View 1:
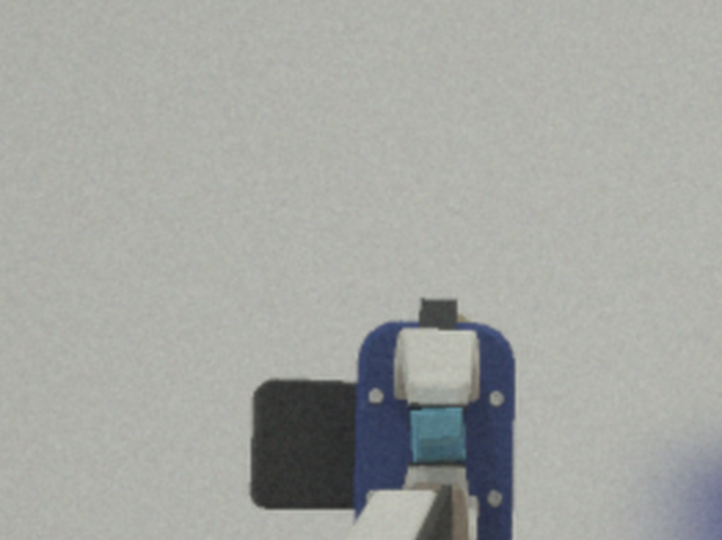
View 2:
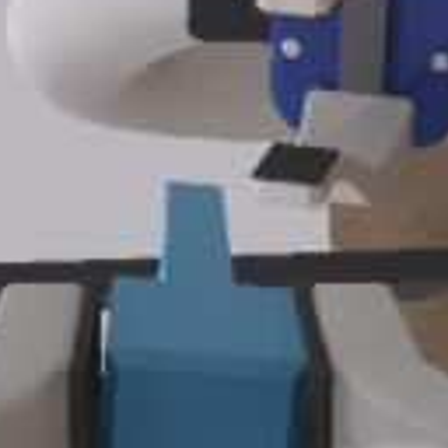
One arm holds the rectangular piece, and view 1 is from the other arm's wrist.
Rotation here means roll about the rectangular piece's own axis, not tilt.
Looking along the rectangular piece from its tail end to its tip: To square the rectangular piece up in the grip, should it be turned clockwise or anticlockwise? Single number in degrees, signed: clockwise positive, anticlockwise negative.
-4
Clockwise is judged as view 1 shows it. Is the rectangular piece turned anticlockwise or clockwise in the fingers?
Anticlockwise
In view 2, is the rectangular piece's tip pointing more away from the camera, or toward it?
Away
